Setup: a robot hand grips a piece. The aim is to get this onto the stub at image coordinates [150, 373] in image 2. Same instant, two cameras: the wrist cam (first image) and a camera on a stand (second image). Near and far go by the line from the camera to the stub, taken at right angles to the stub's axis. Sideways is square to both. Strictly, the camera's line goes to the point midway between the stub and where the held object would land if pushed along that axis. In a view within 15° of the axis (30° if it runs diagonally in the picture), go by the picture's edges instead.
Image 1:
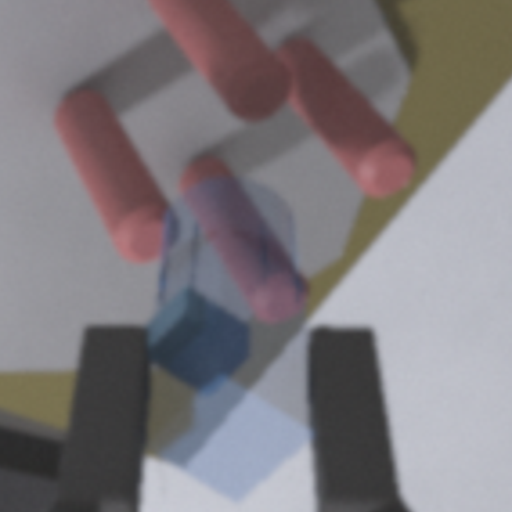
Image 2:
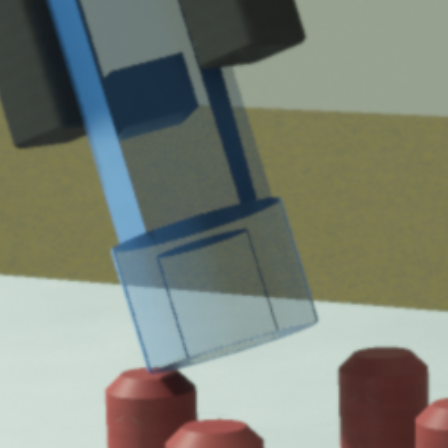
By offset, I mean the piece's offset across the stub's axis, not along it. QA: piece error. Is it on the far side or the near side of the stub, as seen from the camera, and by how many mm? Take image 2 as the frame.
Near side, 6.2 mm

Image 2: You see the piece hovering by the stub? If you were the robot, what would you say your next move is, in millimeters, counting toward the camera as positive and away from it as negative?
-6.2 mm

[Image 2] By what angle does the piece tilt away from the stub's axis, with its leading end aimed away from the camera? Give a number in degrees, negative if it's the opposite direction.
-15

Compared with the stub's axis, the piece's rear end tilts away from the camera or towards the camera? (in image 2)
away

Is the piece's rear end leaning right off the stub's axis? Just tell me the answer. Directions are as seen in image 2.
no

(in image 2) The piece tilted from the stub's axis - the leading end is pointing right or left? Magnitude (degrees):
right, 15 deg

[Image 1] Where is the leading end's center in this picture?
x=229, y=233

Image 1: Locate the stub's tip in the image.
x=152, y=241

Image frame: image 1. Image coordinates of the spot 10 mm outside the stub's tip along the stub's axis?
x=171, y=276

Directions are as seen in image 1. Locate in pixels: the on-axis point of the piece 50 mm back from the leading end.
x=229, y=439

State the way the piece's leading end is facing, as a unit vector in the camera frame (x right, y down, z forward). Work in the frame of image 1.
[0.01, -0.56, 0.83]

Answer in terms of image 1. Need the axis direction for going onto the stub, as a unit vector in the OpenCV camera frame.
[-0.35, -0.56, 0.75]

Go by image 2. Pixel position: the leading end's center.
x=234, y=348

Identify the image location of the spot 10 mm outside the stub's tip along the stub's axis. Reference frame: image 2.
x=146, y=294

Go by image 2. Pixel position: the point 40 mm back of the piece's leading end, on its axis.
x=140, y=41

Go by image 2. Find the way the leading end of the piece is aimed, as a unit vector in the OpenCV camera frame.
[0.29, 0.95, -0.07]

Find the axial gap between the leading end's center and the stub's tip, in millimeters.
4.0 mm

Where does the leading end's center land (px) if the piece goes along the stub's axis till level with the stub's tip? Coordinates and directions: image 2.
x=235, y=380

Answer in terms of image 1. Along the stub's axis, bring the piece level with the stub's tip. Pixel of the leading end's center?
x=221, y=219

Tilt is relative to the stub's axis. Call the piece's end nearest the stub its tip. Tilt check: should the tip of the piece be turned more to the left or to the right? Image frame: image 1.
left

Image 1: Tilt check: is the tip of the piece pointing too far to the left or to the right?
right

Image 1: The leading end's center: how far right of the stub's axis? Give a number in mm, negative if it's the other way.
11.7

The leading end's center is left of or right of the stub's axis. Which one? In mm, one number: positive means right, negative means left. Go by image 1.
11.7
